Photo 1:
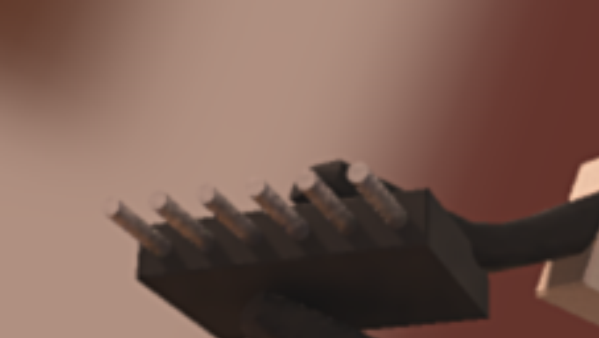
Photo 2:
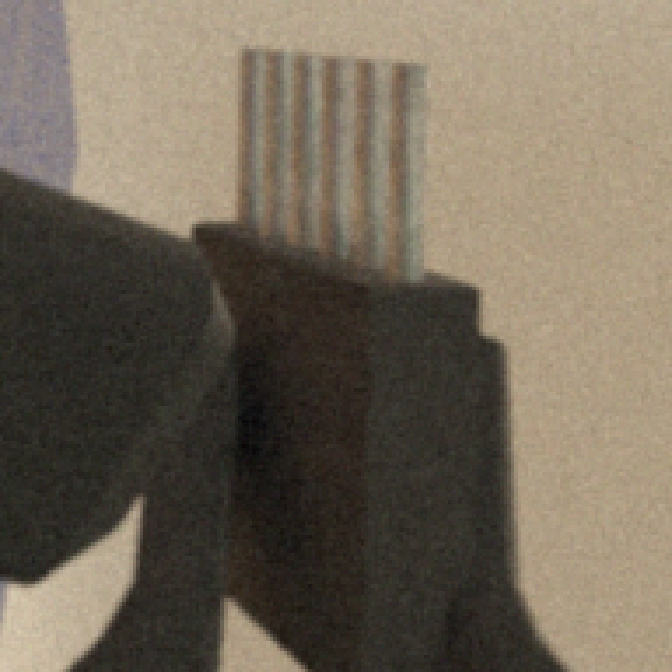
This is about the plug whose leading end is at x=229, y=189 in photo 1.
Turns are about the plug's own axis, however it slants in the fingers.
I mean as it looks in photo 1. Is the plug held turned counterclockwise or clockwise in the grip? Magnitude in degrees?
counterclockwise, 21°
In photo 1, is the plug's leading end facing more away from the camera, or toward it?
toward
